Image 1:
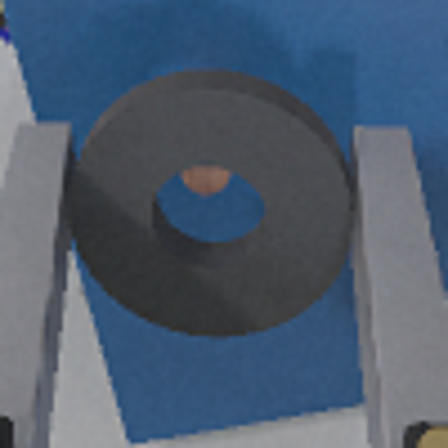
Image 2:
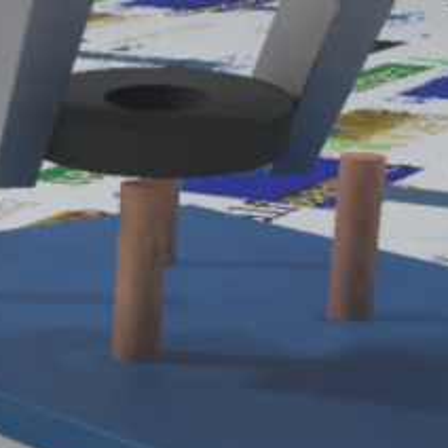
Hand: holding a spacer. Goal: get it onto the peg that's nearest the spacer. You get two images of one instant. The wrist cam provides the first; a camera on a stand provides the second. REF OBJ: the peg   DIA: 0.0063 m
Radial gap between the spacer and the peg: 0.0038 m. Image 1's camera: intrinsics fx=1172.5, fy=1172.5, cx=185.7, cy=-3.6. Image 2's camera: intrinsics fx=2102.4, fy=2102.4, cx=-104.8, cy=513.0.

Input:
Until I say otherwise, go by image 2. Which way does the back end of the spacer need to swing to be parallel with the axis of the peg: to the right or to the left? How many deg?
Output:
1° right
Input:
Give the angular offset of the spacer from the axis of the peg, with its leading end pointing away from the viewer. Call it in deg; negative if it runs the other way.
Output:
6
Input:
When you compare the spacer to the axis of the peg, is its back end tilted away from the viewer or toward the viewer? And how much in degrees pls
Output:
6° toward
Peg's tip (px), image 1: [205, 172]
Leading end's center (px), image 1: [212, 193]
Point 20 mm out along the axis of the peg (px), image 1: [201, 247]
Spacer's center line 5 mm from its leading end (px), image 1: [209, 214]
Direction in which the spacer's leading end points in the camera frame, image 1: [0.10, -0.36, 0.93]
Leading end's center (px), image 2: [156, 142]
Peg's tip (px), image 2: [145, 183]
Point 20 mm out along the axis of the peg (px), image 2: [153, 26]
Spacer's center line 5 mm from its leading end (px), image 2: [157, 103]
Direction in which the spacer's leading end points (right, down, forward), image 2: [0.01, 0.90, 0.43]
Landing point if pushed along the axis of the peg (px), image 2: [153, 183]
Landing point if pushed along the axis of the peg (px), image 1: [213, 175]
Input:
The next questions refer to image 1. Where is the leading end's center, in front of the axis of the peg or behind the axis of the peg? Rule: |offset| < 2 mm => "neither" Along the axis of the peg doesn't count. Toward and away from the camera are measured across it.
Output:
neither
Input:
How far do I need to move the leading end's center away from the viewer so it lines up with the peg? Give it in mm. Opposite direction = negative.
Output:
-0.4
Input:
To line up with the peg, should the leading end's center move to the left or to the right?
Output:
Left
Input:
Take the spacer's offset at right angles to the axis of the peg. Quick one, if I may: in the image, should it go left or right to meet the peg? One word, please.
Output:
left
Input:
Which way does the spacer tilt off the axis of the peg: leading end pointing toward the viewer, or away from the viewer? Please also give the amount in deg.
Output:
5° toward
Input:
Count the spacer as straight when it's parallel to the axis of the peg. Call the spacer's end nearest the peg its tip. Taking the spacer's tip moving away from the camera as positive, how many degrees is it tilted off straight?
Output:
-5°
